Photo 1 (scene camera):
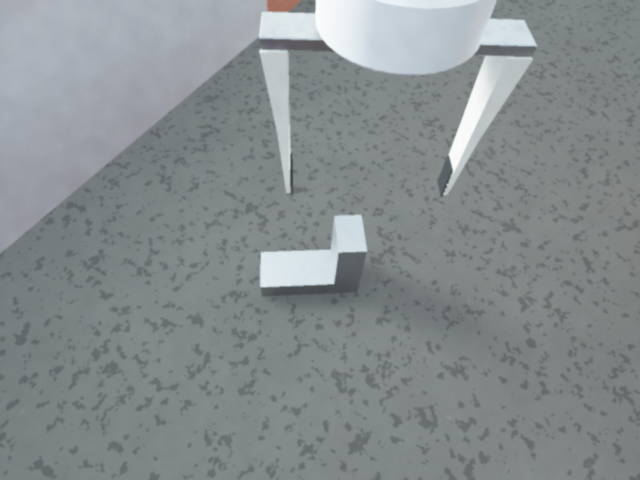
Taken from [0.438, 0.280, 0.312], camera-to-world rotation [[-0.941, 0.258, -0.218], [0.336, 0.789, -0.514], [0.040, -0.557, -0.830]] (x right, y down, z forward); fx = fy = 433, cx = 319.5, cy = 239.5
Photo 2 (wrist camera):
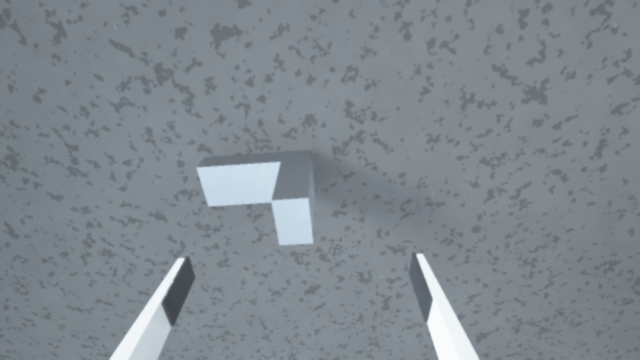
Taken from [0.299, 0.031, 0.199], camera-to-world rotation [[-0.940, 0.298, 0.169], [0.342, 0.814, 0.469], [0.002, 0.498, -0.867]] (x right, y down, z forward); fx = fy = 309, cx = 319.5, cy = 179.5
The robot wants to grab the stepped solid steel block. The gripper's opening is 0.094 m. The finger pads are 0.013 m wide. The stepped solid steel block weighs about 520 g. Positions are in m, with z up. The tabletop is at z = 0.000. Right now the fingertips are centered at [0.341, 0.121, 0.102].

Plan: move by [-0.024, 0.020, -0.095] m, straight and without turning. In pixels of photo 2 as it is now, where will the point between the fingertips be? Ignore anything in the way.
[349, 177]

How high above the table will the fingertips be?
0.007 m

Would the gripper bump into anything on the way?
Yes
